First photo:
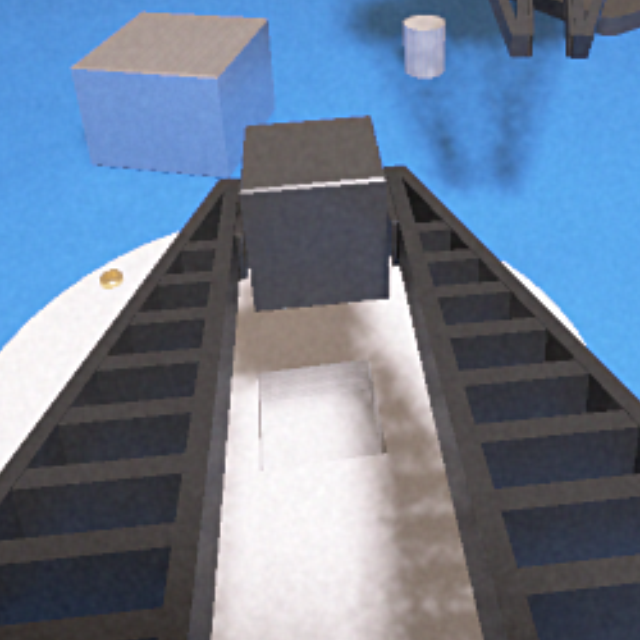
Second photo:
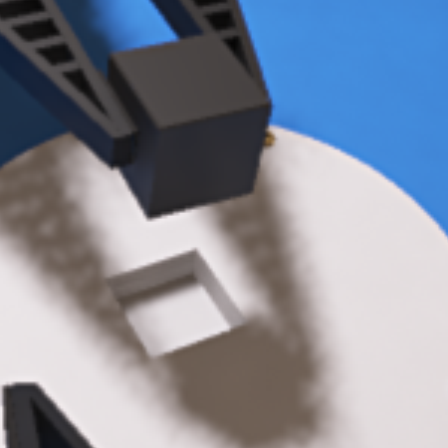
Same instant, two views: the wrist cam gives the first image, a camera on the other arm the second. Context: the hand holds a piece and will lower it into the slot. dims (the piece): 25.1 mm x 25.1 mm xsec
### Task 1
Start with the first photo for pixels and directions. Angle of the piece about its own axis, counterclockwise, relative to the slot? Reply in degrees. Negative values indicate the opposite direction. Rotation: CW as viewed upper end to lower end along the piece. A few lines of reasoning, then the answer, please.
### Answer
Across its lower end, its midline runs from (259, 271) to (380, 259)
Matched to the slot, that would run from (259, 273) to (380, 258)
So it's rolled about 3° clockwise
=> -3
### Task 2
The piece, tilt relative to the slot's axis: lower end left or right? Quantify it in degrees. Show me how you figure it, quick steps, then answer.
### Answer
Lower end at (320, 265)
20 mm back along its center line: (312, 178)
If it were straight, that would be at (314, 180)
The difference has a component of 1.6 px left
At about 5.35 px/mm, that's 1.6 / 5.35 = 0.3 mm
Its upper end leans asin(0.3 / 20) = 1° that way, so its lower end points right
=> 1° right
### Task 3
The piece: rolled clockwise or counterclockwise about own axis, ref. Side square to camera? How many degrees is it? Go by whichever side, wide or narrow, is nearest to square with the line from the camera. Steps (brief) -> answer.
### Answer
Across its lower end, its midline runs from (259, 271) to (380, 259)
Square to the camera, that would run from (259, 271) to (380, 259)
So it's rolled about 0°
=> 0°
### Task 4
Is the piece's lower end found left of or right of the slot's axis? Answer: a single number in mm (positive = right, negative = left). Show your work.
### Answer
Lower end at (320, 265), slot at (318, 411)
Gap along the axis ≈ 43.6 mm
Pushed straight in, it lands at (330, 419)
Its miss has a component of 11.6 px right
Scale that way ≈ 4.45 px/mm
Offset = 11.6 / 4.45 = 2.6 mm
=> 2.6
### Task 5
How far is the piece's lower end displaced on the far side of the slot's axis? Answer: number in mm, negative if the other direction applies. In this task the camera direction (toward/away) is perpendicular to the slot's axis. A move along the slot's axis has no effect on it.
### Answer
-2.8
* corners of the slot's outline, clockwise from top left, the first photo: (257, 373), (368, 359), (387, 453), (260, 471)
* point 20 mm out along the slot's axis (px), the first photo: (313, 345)
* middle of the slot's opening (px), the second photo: (175, 300)
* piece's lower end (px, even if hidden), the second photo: (176, 168)
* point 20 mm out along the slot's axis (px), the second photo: (182, 246)
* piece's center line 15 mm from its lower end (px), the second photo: (184, 118)
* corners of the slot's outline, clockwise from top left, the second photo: (104, 279), (196, 248), (247, 322), (151, 357)
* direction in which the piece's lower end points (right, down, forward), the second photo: [0.00, 0.61, 0.79]
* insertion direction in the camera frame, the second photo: [0.02, 0.64, 0.77]
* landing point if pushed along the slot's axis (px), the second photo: (161, 295)
